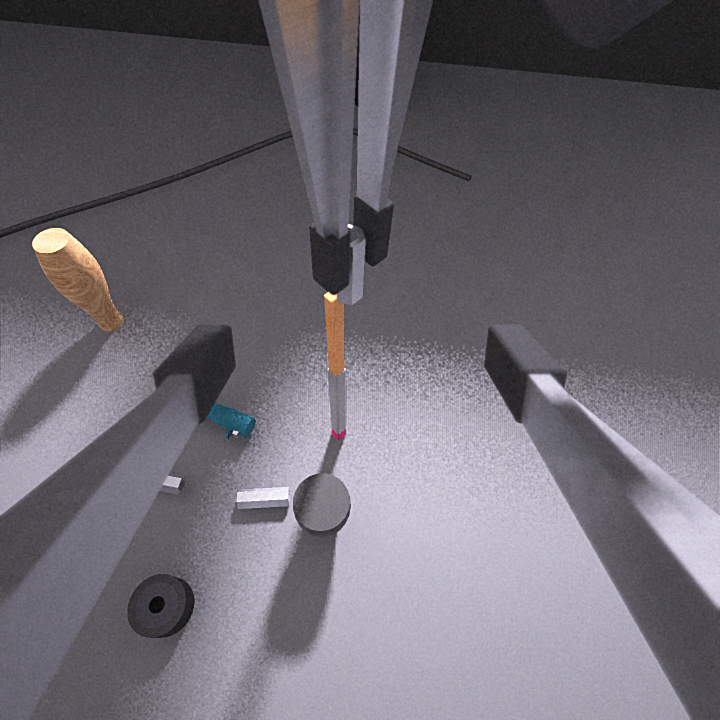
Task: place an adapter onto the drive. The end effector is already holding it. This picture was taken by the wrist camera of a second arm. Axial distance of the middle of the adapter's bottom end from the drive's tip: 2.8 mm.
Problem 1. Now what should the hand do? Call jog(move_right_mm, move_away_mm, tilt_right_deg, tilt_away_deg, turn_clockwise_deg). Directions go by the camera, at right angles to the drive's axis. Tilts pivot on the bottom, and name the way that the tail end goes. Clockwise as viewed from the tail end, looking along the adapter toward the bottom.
jog(-6.2, 1.6, 0, -2, -1)
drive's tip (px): [333, 295]
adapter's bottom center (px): [348, 294]
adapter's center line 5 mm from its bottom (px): [348, 286]
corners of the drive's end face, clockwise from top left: [323, 295], [334, 287], [344, 295], [333, 304]
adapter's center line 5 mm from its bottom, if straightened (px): [348, 286]
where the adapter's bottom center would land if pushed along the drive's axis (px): [348, 298]
